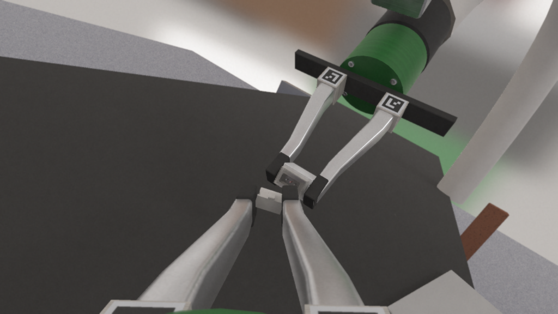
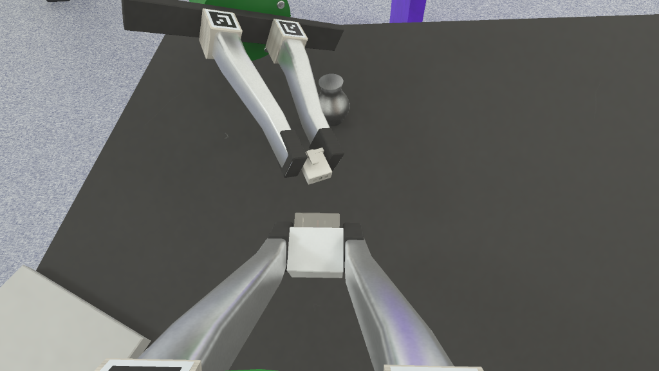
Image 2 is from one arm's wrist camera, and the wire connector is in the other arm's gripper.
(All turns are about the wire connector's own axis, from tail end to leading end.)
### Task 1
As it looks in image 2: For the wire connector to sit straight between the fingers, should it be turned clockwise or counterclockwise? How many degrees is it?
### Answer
Clockwise, 18 deg

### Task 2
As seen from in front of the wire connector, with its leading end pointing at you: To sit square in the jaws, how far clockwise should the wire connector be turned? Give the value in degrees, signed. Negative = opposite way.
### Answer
+18

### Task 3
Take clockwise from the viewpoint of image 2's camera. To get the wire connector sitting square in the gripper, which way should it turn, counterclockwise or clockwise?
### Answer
Clockwise

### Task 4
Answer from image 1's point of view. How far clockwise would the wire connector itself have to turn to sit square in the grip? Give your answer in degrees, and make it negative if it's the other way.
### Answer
-18
